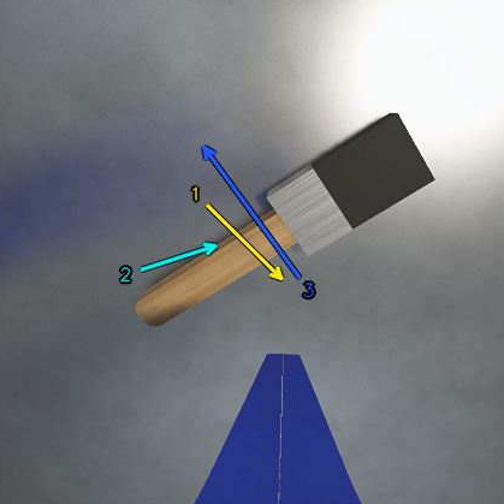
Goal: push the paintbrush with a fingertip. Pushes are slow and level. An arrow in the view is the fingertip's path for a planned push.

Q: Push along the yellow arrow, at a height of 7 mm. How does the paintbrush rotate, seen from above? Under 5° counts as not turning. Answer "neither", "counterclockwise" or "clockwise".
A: counterclockwise
